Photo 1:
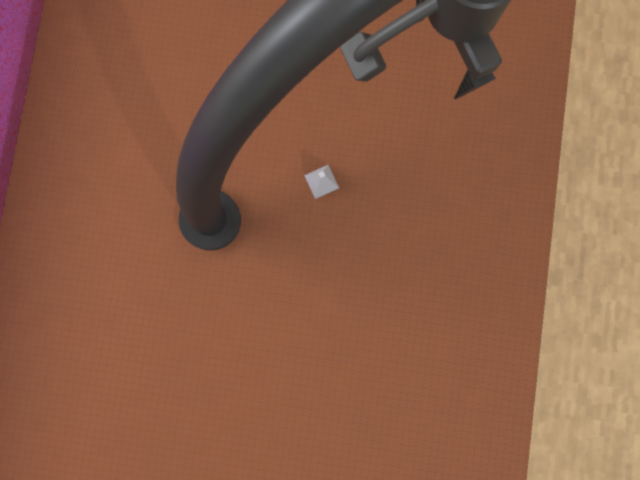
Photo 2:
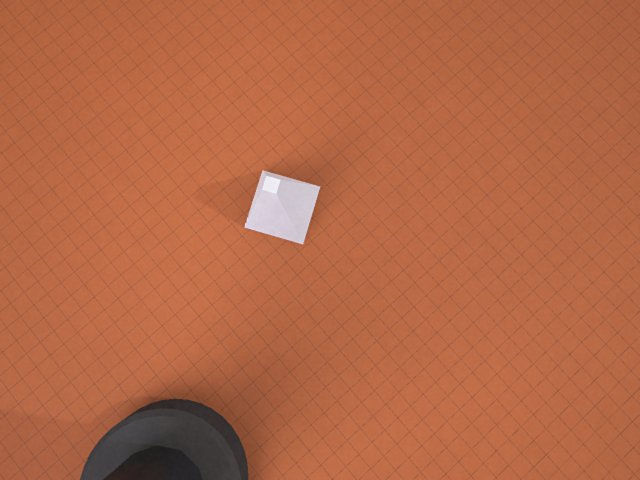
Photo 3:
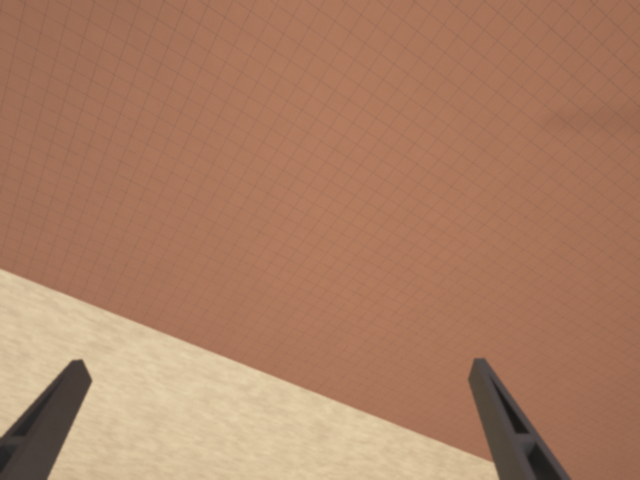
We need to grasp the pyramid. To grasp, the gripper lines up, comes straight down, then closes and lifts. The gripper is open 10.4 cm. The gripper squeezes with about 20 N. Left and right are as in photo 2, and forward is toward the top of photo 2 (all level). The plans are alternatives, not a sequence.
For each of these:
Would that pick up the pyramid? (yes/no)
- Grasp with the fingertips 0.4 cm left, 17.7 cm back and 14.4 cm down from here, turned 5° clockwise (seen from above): yes
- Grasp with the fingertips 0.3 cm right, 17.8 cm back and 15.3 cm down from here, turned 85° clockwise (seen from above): yes
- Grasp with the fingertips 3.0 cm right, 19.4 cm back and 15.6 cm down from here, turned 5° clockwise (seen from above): yes
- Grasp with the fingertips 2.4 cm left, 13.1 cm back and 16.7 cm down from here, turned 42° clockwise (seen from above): no
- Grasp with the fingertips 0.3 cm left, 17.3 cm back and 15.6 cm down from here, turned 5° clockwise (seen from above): yes
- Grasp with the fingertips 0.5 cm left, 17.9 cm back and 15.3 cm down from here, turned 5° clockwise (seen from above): yes
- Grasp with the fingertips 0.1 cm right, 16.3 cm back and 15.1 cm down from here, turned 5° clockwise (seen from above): no
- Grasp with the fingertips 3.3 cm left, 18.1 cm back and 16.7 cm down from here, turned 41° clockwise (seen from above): no
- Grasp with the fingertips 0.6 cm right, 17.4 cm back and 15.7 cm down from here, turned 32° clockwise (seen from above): no
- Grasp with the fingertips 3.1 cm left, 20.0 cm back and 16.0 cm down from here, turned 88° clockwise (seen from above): no
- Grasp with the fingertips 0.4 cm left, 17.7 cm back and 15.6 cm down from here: yes
